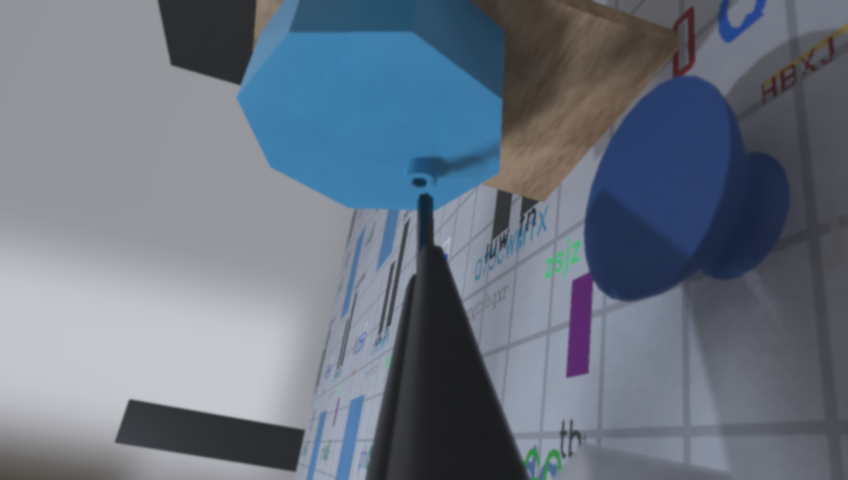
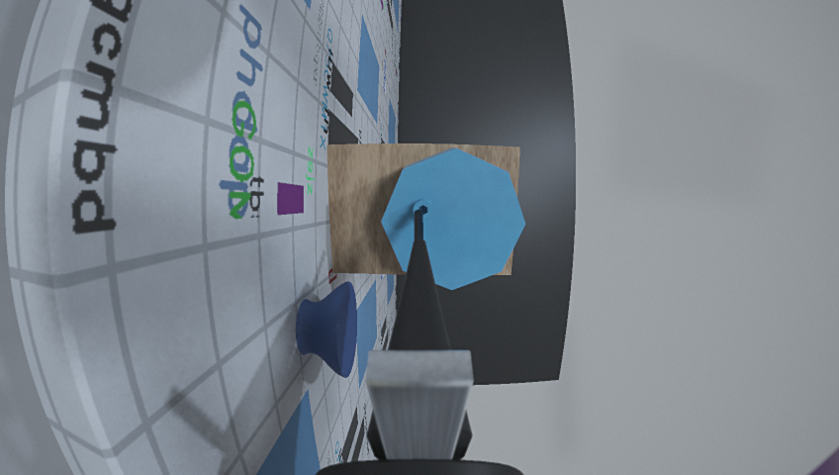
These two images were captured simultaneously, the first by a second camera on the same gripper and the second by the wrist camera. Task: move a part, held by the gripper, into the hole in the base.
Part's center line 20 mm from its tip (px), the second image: [418, 234]
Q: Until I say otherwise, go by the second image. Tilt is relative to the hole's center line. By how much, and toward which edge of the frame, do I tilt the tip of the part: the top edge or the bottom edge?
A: 22° toward the bottom edge
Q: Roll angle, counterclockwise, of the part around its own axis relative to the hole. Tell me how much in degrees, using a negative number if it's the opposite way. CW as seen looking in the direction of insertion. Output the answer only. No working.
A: 0
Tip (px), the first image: [425, 198]
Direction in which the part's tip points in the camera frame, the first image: [0.00, -0.61, 0.79]
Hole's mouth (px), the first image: [420, 183]
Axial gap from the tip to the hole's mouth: 6.1 mm
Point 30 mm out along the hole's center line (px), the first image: [410, 258]
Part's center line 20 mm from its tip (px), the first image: [425, 234]
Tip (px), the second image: [418, 212]
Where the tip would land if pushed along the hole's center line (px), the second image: [418, 210]
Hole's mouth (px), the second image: [422, 210]
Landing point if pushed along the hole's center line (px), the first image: [426, 184]
